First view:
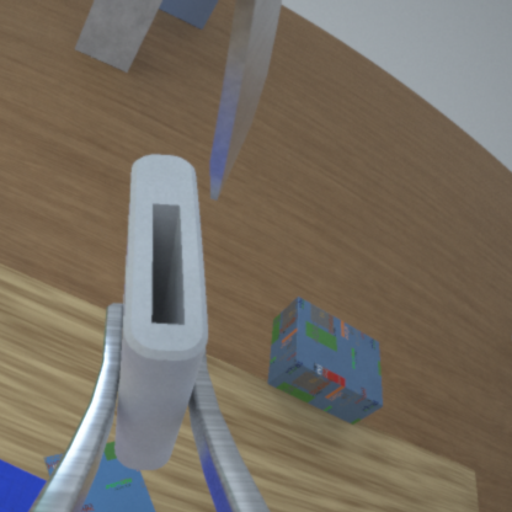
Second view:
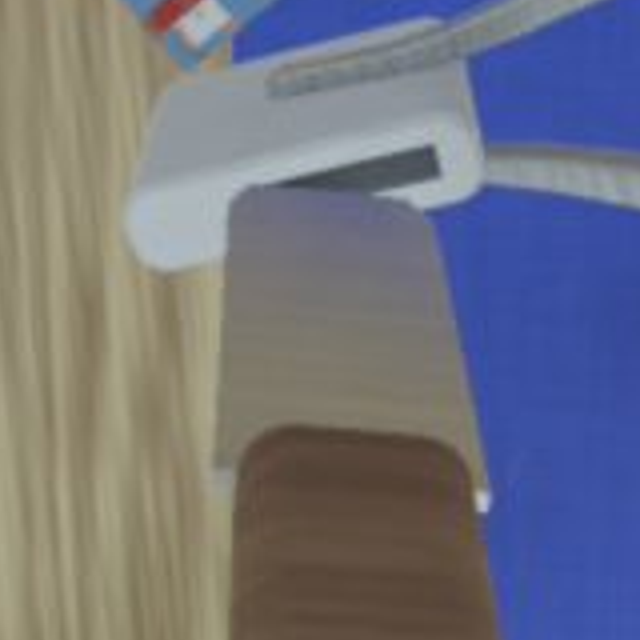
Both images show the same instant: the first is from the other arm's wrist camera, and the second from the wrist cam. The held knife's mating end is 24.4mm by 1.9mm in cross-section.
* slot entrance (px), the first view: [167, 258]
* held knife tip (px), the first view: [232, 157]
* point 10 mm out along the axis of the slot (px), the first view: [173, 215]
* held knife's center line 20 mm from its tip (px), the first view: [257, 33]
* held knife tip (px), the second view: [328, 194]
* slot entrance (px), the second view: [340, 183]
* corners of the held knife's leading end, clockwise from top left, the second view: [249, 184], [407, 198], [406, 205], [248, 191]
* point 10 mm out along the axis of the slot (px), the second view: [339, 210]
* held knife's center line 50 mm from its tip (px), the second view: [342, 375]
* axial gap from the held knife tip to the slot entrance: 23 mm
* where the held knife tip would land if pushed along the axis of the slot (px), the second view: [330, 134]
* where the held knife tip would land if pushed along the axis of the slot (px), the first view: [209, 263]

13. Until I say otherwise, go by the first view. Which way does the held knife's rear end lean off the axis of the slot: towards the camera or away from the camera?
towards

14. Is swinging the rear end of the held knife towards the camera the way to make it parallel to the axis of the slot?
no

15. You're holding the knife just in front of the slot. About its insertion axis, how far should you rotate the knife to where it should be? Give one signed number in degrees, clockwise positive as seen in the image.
-21.3°

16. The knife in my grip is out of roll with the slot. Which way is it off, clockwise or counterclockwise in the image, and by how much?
Clockwise, by 21.3°.

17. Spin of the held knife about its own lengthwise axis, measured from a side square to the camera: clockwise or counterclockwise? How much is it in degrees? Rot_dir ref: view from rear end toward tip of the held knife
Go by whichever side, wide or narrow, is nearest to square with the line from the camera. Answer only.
clockwise, 7.7 deg
